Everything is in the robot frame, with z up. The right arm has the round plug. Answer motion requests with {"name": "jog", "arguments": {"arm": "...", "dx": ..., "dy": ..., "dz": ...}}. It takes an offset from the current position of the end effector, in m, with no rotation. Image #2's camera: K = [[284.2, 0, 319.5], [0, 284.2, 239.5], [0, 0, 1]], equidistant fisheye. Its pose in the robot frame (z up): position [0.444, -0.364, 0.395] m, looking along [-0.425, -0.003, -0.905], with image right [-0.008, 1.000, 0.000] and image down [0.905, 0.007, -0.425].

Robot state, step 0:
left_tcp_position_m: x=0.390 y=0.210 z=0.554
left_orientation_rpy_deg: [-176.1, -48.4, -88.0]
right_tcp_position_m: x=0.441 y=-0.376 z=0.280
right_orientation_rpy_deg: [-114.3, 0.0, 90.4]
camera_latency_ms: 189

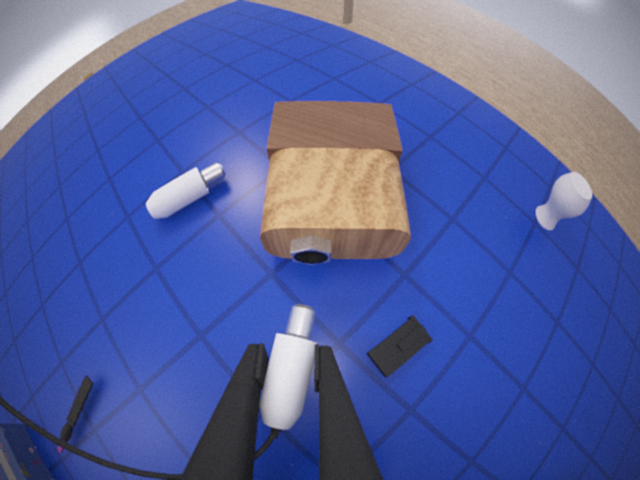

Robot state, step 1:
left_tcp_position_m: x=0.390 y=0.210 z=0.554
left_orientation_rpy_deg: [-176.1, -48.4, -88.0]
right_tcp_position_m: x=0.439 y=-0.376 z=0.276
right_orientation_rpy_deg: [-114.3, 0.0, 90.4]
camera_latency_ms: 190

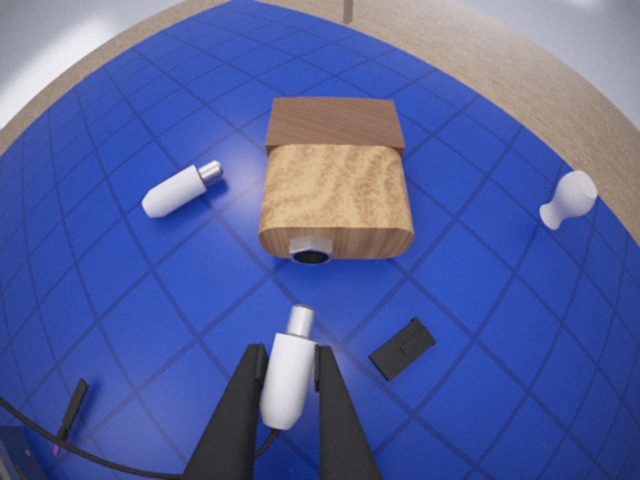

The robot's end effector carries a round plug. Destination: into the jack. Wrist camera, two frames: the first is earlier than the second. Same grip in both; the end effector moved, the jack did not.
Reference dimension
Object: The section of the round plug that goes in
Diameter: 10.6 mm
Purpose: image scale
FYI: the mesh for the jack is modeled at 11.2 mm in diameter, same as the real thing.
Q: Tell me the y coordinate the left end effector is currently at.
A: 0.210 m
